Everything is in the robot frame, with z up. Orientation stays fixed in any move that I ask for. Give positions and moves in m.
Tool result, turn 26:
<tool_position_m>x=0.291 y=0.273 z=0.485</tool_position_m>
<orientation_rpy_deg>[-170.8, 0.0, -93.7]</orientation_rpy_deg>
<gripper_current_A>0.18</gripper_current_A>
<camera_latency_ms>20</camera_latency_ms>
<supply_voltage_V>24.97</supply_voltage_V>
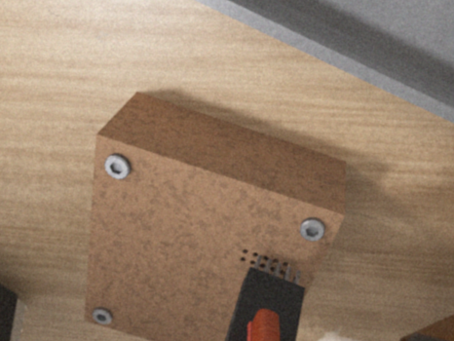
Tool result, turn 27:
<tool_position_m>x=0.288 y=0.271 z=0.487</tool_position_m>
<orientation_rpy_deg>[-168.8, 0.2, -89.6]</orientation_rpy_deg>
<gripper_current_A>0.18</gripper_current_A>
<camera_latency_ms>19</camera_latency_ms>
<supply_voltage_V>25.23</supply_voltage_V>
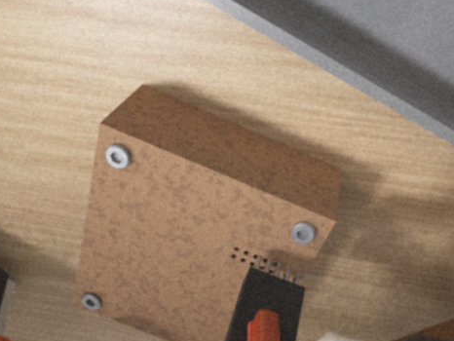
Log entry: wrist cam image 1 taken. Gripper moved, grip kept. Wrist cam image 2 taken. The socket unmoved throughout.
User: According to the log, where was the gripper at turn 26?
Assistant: x=0.291 y=0.273 z=0.485
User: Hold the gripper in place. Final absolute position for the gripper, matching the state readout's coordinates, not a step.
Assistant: x=0.288 y=0.271 z=0.487
